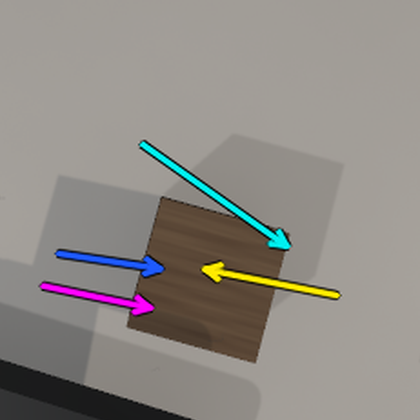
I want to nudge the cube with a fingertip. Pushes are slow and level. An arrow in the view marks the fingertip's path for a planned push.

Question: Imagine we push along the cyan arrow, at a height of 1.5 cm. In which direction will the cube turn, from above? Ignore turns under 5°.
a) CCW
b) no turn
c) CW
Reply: c
